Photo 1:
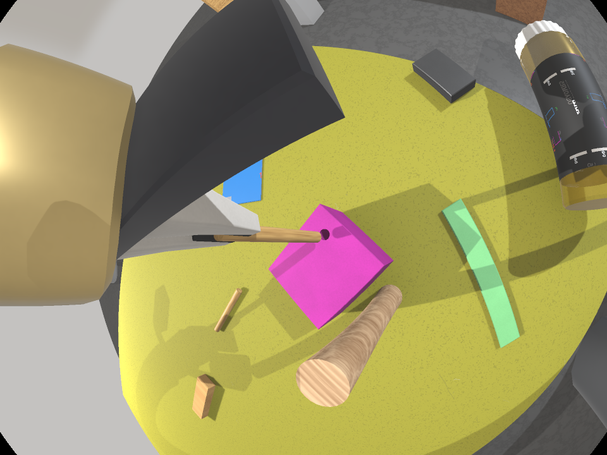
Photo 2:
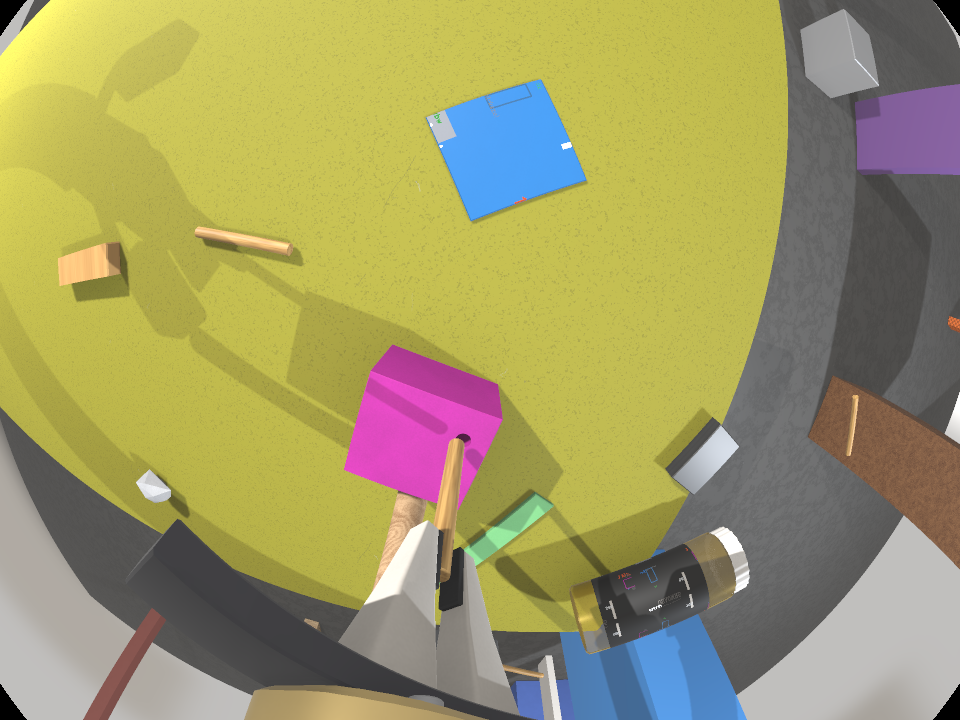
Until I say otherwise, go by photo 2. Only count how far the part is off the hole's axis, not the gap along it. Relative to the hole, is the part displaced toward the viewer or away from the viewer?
Toward the viewer
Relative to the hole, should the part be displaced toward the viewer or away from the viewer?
Away from the viewer
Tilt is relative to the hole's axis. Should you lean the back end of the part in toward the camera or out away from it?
away
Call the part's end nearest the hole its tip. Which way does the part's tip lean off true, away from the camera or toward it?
Away
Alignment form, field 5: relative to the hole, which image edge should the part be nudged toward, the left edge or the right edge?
Right edge
